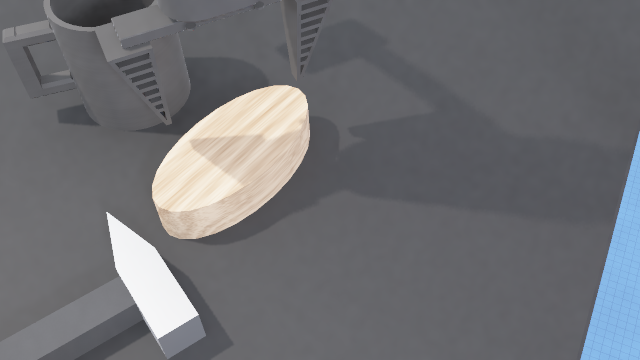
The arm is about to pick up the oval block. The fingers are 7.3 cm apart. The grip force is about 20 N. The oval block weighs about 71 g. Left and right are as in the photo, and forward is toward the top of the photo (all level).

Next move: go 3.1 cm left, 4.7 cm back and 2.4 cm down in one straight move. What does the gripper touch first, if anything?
The oval block
